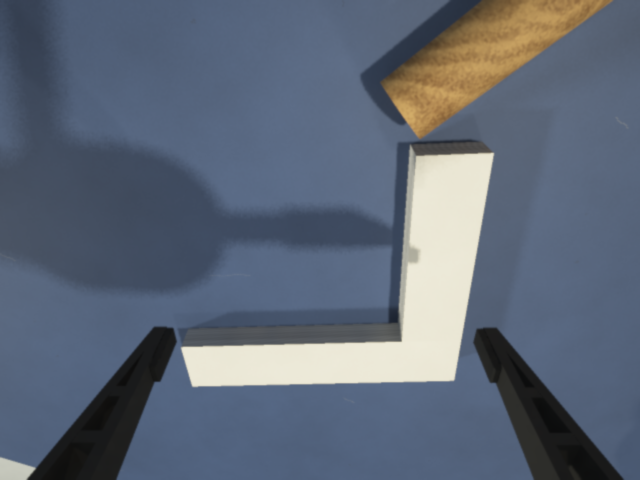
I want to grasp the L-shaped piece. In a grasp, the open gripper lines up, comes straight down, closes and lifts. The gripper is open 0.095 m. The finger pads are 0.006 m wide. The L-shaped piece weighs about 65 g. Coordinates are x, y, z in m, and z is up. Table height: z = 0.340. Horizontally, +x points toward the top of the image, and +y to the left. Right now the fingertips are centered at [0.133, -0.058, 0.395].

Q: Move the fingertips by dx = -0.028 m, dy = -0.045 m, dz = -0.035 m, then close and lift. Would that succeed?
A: No.
